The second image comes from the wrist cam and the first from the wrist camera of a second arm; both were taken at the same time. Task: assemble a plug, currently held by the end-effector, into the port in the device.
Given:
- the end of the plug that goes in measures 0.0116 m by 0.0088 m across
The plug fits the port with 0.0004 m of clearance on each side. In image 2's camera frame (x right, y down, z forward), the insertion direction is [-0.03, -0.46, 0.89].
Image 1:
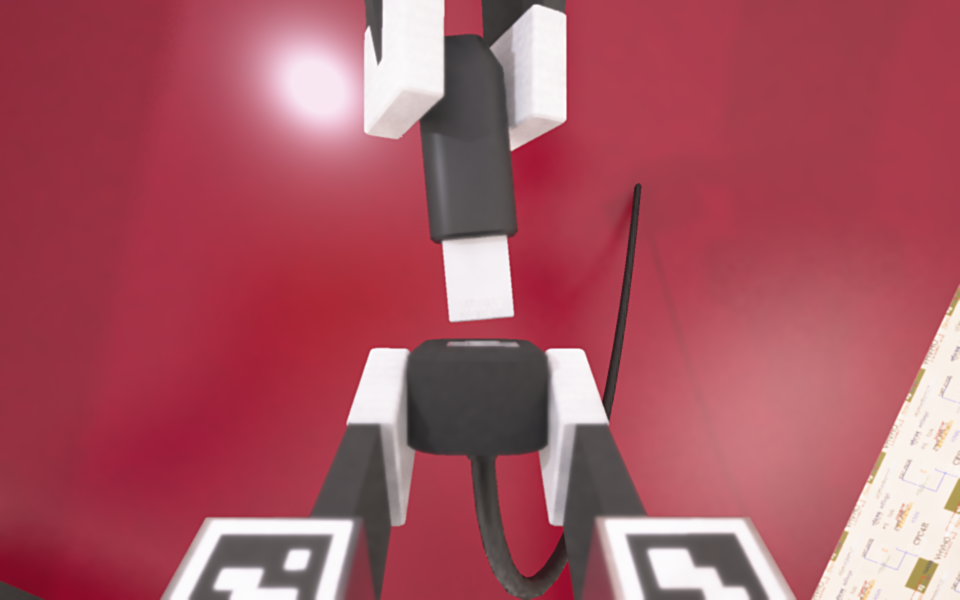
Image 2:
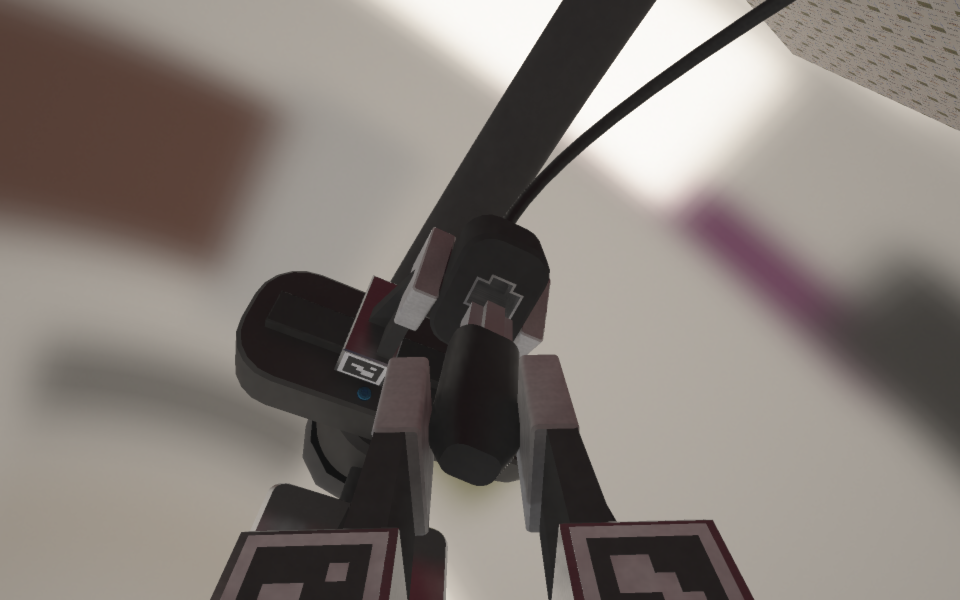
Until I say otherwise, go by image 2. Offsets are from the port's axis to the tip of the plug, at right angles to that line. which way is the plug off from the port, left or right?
left
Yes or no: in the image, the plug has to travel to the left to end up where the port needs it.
No
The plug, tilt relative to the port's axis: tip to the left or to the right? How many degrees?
right, 5°
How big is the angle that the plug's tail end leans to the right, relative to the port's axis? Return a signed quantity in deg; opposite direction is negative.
-5
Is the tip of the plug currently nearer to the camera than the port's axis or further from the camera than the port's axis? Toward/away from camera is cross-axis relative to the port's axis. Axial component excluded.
further
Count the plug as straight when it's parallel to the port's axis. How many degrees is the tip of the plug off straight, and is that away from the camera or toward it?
2°, away from the camera
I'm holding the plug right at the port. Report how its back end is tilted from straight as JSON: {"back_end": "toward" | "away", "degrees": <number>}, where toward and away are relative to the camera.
{"back_end": "toward", "degrees": 2}
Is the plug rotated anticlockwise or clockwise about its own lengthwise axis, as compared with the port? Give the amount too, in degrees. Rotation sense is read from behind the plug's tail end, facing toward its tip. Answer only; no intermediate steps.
0°
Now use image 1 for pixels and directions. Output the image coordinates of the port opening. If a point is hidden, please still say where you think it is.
(482, 344)
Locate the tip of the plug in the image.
(481, 318)
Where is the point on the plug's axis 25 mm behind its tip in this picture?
(469, 185)
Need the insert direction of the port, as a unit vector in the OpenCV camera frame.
[0.00, 1.00, -0.01]
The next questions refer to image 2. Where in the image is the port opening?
(493, 299)
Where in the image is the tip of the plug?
(486, 320)
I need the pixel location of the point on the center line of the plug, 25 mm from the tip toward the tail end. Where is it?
(480, 375)
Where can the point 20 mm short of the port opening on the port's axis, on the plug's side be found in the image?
(497, 339)
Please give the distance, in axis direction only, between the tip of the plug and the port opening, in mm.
5 mm
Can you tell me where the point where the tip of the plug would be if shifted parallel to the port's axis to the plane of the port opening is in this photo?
(486, 311)
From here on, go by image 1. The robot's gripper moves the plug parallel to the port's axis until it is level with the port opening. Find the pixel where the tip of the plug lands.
(481, 345)
